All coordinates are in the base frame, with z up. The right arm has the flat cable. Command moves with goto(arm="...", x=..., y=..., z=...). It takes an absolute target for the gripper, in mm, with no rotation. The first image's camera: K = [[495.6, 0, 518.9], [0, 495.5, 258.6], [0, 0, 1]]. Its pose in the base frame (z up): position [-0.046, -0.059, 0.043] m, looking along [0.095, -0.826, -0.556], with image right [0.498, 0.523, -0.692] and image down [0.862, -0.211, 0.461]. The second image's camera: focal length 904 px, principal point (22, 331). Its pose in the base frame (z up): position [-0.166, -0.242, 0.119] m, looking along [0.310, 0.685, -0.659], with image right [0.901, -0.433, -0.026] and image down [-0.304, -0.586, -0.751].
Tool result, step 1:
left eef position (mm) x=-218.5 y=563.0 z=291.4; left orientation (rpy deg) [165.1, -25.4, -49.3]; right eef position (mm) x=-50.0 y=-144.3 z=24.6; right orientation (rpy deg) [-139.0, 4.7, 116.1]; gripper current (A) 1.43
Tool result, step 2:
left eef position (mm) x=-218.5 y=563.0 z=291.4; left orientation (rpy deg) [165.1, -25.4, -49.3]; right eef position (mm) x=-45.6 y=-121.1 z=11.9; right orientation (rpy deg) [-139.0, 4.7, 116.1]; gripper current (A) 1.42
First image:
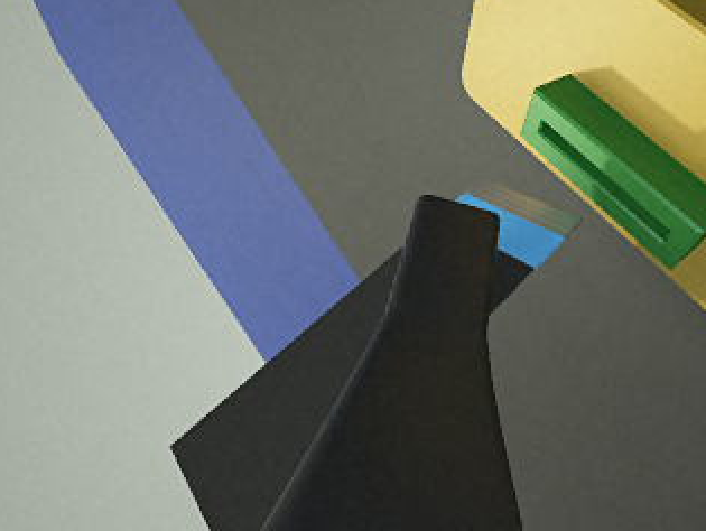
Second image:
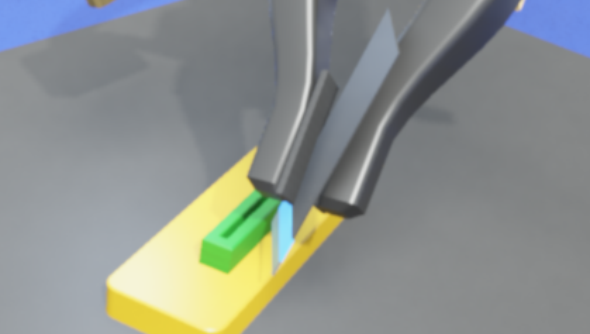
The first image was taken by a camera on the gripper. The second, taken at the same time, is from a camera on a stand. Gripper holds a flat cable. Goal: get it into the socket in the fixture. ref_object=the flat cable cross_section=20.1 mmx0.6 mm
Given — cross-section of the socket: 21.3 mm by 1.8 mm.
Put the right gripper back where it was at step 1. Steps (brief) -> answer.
Now at x=-45.6 y=-121.1 z=11.9
Move by x=-4.4 y=-23.2 z=12.7
x: -45.6 - 4.4 = -50.0
y: -121.1 - 23.2 = -144.3
z: 11.9 + 12.7 = 24.6
Answer: goto(arm="right", x=-50.0, y=-144.3, z=24.6)
